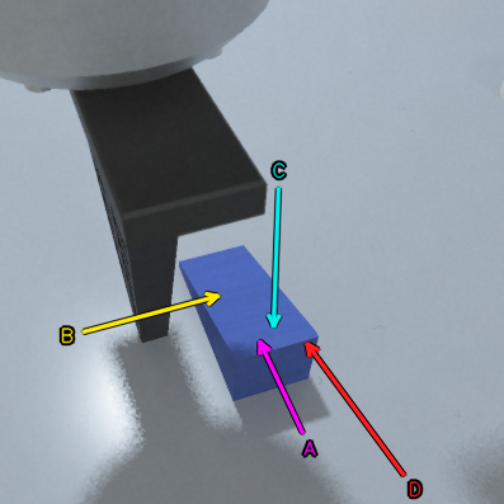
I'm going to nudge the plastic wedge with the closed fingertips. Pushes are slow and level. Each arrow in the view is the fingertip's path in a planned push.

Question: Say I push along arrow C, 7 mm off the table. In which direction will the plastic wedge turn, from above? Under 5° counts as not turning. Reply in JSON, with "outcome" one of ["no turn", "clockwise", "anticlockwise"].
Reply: {"outcome": "no turn"}
